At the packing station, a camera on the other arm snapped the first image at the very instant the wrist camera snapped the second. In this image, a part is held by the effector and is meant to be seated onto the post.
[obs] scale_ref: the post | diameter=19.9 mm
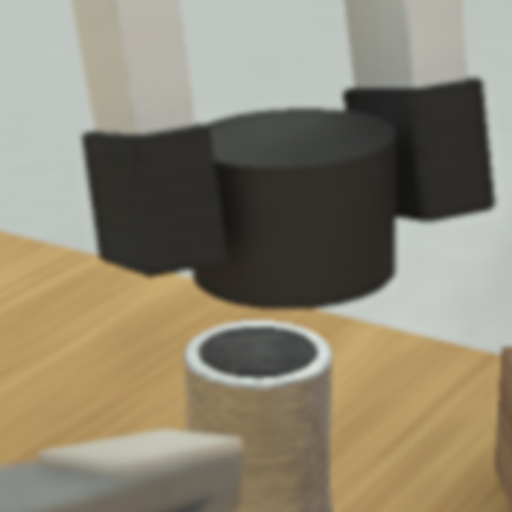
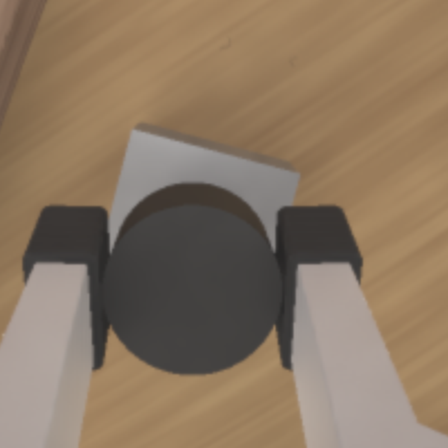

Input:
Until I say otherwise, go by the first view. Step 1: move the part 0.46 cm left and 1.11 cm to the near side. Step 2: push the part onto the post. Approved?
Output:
No. That move goes the wrong way. Tilt the part's rear end 2° to the near side, pivoting on its leading end. Shift the part 0.46 cm left and 1.11 cm to the far side. Then guide it straight on.
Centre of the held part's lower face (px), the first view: (293, 272)
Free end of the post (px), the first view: (257, 351)
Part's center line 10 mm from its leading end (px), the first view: (290, 195)
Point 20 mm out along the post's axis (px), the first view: (256, 213)
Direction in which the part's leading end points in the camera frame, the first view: [0.07, 0.93, 0.35]
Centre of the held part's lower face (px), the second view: (192, 259)
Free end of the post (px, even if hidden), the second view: (190, 303)
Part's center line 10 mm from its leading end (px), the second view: (192, 277)
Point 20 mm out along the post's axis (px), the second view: (188, 337)
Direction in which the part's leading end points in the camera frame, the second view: [0.00, -0.13, 0.99]
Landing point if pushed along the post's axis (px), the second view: (193, 238)
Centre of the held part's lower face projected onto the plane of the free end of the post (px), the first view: (293, 390)
